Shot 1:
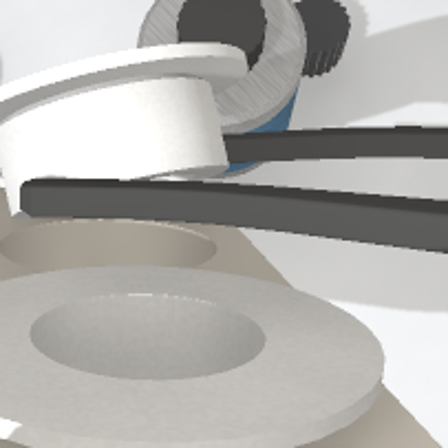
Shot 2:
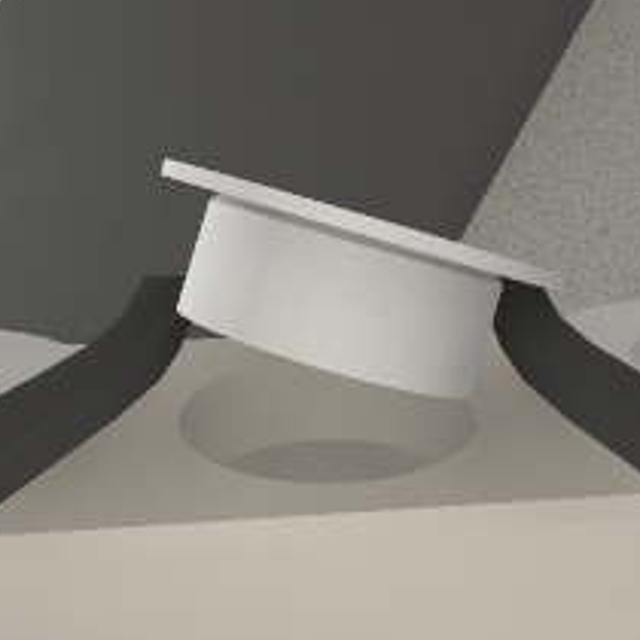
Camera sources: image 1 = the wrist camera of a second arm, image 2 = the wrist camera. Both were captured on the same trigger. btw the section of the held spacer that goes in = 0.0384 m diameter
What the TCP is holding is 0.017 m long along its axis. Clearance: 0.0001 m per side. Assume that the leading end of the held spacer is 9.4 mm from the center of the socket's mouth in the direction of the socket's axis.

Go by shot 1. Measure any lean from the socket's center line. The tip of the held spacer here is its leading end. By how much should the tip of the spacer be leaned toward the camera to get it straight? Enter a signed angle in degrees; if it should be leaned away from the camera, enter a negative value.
-17.3°
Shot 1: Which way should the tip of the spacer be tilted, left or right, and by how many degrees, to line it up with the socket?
Left, 13.6 degrees
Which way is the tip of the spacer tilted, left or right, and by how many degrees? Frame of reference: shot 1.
Right, 13.6 degrees
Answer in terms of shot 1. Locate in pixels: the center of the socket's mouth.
[107, 244]
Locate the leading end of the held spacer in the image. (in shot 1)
[120, 193]
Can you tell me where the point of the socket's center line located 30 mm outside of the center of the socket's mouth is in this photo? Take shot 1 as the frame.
[109, 71]
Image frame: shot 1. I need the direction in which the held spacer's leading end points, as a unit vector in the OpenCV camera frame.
[0.22, 0.98, 0.01]
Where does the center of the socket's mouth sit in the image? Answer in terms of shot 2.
[329, 413]
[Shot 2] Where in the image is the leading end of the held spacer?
[324, 350]
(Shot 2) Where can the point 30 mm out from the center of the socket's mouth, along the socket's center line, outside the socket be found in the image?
[329, 187]
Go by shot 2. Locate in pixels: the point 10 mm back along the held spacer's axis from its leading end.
[347, 273]
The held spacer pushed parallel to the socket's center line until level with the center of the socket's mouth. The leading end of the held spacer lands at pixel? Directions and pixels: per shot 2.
[324, 419]
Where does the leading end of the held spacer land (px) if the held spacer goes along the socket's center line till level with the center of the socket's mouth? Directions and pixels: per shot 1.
[119, 245]
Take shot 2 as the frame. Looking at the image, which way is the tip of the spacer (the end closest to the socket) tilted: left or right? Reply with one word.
left
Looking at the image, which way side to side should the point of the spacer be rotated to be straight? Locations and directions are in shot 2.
Right
